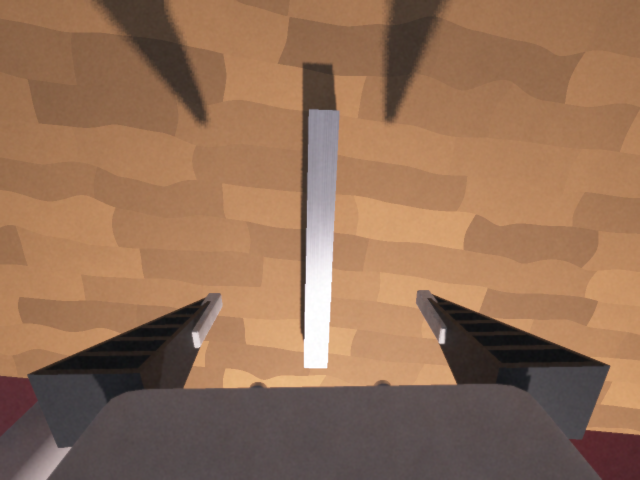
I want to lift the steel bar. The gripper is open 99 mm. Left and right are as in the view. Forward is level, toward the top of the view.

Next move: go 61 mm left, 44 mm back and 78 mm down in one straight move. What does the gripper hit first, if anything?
The steel bar
